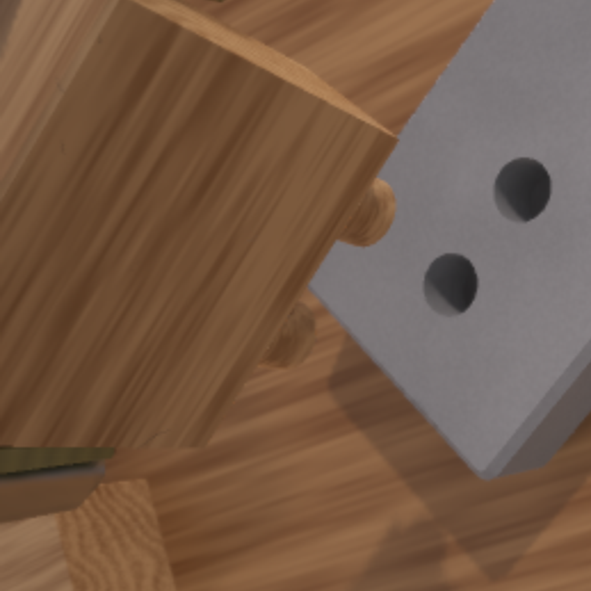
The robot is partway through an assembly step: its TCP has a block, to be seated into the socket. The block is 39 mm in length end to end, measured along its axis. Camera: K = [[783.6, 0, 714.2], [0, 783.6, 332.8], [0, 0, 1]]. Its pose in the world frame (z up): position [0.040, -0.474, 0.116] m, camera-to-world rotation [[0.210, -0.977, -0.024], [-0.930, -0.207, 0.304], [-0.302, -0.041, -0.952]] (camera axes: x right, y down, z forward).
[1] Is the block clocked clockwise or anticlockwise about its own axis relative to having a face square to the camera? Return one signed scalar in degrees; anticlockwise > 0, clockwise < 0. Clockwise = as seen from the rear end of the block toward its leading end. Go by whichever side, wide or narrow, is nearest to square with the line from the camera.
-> -21.0
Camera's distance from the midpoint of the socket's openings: 12.2 cm
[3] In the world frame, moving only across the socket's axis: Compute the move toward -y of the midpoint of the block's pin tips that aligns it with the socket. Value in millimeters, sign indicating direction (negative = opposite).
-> 4.9
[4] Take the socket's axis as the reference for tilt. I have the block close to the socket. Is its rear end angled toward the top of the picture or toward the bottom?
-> Top
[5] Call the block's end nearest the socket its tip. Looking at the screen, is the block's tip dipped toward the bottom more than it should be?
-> Yes
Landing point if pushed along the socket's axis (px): [446, 291]
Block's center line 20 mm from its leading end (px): [172, 232]
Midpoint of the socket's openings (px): [485, 238]
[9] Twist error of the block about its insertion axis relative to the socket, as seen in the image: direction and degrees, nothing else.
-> counterclockwise 6.8°
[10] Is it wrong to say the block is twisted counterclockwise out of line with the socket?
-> No
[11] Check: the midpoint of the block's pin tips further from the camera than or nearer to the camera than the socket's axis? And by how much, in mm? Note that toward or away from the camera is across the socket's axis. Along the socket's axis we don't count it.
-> 5.0 mm further
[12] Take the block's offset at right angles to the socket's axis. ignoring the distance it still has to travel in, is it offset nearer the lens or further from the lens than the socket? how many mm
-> further from the lens, 5.0 mm
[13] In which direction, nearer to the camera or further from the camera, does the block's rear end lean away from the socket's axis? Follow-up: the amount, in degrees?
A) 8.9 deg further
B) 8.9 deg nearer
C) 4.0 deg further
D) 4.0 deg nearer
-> C
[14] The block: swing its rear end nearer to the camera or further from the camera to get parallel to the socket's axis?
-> Nearer
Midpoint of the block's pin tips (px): [332, 275]
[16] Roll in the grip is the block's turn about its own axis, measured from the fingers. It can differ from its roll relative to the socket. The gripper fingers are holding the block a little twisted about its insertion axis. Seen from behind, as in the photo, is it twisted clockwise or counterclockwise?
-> Clockwise
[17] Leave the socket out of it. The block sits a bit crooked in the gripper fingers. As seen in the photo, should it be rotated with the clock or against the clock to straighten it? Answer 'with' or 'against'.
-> against
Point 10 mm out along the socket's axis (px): [443, 226]
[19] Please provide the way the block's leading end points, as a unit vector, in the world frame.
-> [-0.09, -0.07, -0.99]
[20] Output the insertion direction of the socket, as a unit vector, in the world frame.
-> [0.00, 0.00, -1.00]
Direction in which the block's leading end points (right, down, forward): [0.35, 0.15, 0.93]
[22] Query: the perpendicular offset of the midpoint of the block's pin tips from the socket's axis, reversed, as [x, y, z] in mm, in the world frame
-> [9.1, -4.9, 0.0]
